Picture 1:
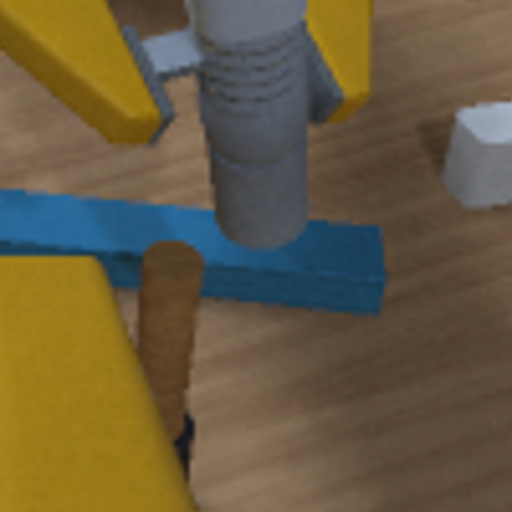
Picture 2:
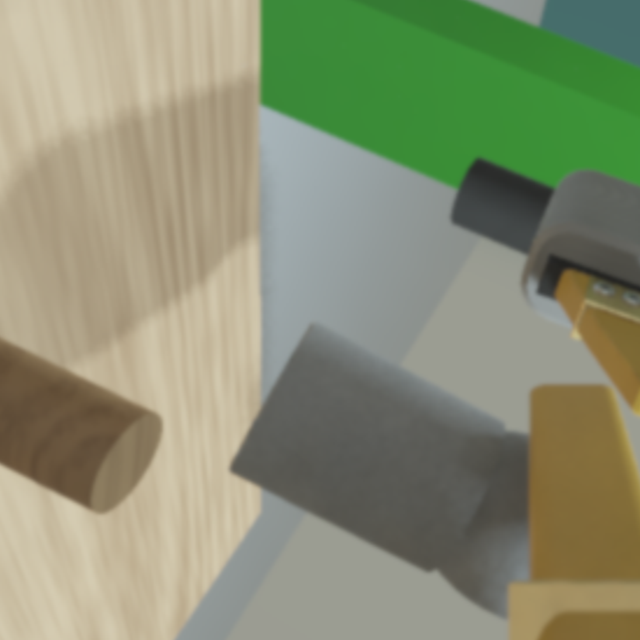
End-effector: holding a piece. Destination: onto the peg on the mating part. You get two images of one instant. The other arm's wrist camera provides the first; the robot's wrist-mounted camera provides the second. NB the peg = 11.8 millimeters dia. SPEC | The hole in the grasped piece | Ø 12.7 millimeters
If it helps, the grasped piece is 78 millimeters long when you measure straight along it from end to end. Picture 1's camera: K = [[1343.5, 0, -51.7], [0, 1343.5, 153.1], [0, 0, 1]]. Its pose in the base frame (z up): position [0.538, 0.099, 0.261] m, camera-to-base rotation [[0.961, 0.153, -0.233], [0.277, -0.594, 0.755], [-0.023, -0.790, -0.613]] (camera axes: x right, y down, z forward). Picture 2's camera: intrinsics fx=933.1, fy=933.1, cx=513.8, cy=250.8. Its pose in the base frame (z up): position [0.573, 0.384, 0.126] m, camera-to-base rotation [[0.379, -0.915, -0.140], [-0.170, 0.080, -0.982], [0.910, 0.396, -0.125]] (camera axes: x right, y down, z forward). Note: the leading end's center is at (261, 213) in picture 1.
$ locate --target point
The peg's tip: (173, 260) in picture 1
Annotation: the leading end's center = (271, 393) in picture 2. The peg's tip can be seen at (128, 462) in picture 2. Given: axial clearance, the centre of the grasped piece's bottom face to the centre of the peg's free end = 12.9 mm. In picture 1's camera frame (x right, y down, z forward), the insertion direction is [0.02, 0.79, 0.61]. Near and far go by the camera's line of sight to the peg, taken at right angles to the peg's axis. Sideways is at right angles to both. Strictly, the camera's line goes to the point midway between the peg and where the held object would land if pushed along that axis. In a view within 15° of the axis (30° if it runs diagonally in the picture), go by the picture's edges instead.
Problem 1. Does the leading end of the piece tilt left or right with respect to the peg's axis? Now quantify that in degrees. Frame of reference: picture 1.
right, 8°
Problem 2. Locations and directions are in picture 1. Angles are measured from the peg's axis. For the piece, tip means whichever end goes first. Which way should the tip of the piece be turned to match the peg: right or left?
Left
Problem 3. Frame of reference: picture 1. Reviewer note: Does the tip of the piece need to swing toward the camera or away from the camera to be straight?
The tip needs to swing 13° toward the camera.
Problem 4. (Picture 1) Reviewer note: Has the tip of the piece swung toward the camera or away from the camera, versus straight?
The tip has swung 13° away from the camera.
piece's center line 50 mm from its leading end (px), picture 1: (247, 20)
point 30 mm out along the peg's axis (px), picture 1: (186, 136)
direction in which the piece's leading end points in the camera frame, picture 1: [0.22, 0.65, 0.73]
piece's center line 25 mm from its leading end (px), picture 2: (485, 505)
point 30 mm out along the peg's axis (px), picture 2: (376, 585)
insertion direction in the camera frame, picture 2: [-0.91, -0.40, 0.12]
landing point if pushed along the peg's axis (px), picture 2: (161, 341)
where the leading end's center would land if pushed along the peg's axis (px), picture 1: (253, 264)
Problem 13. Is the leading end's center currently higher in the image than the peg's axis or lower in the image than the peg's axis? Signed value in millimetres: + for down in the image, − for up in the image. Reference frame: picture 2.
-12
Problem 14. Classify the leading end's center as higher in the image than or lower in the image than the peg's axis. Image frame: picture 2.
higher
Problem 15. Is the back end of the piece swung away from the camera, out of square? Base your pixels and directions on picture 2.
Yes
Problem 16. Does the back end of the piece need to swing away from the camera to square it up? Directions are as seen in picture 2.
No
